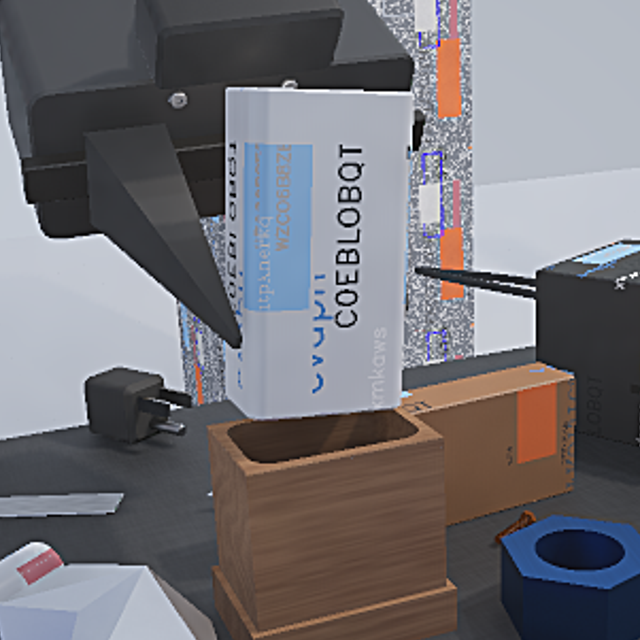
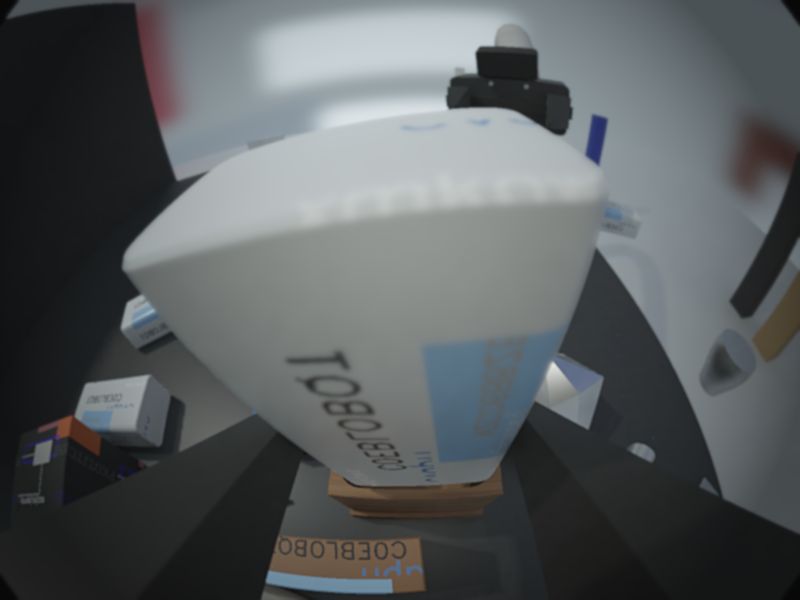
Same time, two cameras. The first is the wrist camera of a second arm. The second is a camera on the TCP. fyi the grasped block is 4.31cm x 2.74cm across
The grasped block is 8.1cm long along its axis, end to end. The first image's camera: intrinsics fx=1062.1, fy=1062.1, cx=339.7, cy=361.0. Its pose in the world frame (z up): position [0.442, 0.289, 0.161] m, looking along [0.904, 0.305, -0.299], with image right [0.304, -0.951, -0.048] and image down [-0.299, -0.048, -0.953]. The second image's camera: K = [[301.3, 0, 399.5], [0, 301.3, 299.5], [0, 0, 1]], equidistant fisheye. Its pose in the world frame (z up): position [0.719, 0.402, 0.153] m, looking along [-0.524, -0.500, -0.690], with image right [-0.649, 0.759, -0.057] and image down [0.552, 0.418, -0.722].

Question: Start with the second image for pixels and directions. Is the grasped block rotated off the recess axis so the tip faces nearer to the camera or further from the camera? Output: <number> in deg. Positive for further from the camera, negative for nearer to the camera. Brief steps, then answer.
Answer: If it were straight, the grasped block would be seen about 19° from end-on
It's seen about 18° from end-on
Its rear end leans 19 - 18 = 1° nearer to the camera, so its tip points further from the camera
=> 1

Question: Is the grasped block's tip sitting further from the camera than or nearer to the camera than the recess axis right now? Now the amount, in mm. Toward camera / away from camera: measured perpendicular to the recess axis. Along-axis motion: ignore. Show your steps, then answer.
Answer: The second image: tip at (419, 442), recess at (415, 442)
The first image: tip at (312, 401), recess at (321, 430)
Let g be the gap along the axis, d the offset away from the second image's camera, and s the offset to the right in the second image
s ≈ 1.2 mm
In the second image it looks 0.1 mm out along the axis: 0.33 g + 0.94 d - 0.02 s = 0.1
In the first image it looks 8.0 mm out along the axis: 0.93 g - 0.34 d - 0.13 s = 8.0
Solving: g = 7.8 mm, d = -2.6 mm
=> 2.6 mm nearer

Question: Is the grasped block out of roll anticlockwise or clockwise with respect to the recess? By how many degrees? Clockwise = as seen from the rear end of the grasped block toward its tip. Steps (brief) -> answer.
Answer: Across its tip, its midline runs from (351, 443) to (488, 436)
Matched to the recess, that would run from (351, 442) to (488, 436)
So it's rolled about 0°
=> 0°

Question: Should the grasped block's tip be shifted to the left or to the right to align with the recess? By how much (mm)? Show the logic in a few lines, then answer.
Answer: Tip at (419, 442), recess at (415, 442)
Gap along the axis ≈ 7.8 mm
Pushed straight in, it lands at (419, 449)
Its miss has a component of 3.7 px to the right
Scale that way ≈ 3.1 px/mm
Offset = 3.7 / 3.1 = 1.2 mm
=> 1.2 mm left

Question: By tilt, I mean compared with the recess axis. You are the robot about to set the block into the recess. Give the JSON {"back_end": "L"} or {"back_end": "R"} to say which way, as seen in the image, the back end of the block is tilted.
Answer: {"back_end": "L"}

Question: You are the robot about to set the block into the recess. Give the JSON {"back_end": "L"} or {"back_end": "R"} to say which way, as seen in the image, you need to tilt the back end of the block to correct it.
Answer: {"back_end": "R"}
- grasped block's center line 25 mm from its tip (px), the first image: (314, 310)
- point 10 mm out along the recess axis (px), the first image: (319, 395)
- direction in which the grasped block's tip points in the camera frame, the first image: [-0.03, 0.97, 0.24]
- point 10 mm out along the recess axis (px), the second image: (414, 432)
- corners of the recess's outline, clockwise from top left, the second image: (348, 399), (482, 397), (492, 485), (338, 486)
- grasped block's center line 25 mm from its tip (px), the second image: (408, 409)
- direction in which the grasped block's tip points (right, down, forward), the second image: [0.15, 0.70, 0.70]
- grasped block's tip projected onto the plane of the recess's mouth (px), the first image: (314, 428)

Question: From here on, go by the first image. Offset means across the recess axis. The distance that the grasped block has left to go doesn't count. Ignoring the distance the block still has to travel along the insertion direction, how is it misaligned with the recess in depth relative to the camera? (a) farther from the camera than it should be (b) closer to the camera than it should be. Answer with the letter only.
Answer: a
